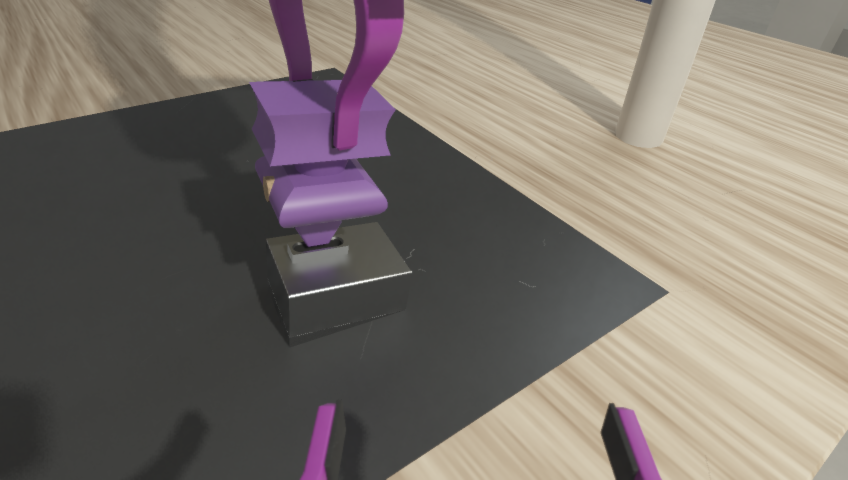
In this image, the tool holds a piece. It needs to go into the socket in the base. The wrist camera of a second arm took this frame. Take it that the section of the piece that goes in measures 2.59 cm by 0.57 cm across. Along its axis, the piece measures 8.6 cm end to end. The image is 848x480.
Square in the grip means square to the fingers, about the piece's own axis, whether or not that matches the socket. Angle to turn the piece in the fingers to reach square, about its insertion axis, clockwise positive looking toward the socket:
-10.3°
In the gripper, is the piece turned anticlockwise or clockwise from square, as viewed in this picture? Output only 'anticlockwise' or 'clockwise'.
clockwise
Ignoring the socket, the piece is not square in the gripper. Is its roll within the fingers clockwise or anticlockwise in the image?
Clockwise
